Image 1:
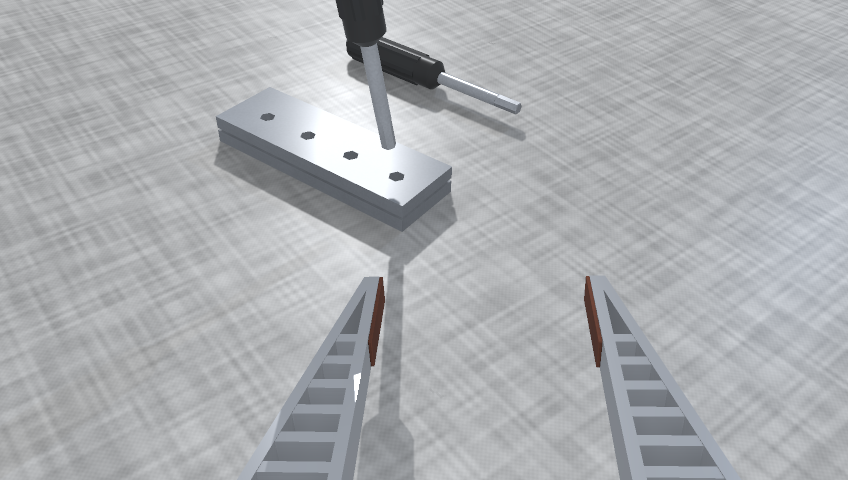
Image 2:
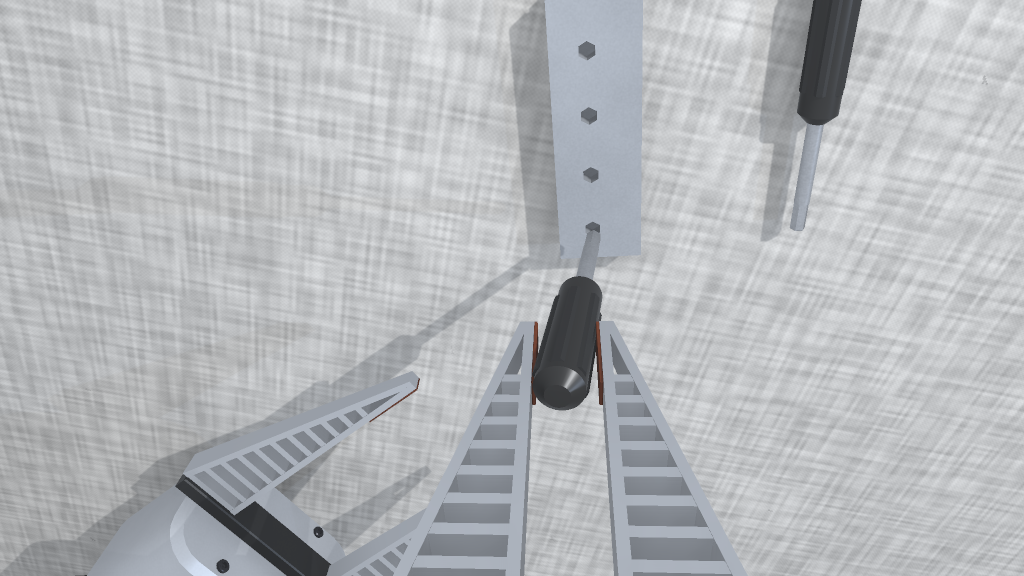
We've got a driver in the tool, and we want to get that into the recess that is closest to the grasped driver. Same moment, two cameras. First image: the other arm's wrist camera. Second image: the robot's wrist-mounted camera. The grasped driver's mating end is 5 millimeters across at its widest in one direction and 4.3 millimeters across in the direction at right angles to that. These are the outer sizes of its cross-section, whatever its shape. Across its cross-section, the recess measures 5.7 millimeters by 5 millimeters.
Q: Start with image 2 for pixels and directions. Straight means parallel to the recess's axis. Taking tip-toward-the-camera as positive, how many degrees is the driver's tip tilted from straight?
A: -6 degrees
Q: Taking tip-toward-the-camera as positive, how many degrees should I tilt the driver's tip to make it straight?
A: 6 degrees
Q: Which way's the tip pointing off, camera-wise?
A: Away from the camera.
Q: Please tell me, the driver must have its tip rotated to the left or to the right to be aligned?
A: To the left.
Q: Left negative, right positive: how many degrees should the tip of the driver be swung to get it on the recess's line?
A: -7°
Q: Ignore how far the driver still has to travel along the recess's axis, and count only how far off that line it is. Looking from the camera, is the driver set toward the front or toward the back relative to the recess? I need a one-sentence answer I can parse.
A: It is set toward the front.
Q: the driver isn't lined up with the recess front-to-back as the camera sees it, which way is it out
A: forward, toward the camera
